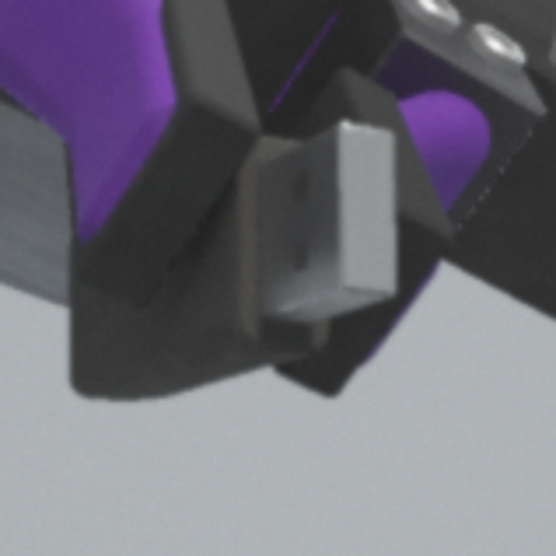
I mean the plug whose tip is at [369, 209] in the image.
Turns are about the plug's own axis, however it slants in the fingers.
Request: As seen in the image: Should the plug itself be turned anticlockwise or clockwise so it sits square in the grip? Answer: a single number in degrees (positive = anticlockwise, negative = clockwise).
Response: -20
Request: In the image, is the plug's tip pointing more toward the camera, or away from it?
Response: toward
